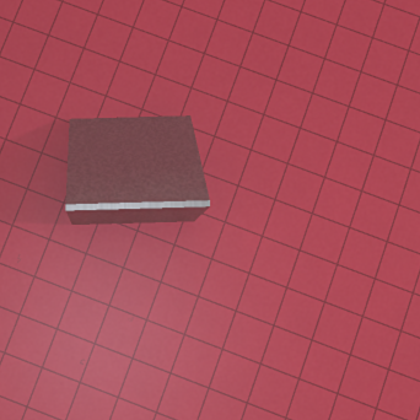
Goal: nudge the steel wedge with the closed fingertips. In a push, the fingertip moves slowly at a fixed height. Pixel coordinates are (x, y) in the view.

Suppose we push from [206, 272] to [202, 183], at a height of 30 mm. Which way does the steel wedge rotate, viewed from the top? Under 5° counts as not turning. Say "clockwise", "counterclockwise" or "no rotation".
counterclockwise
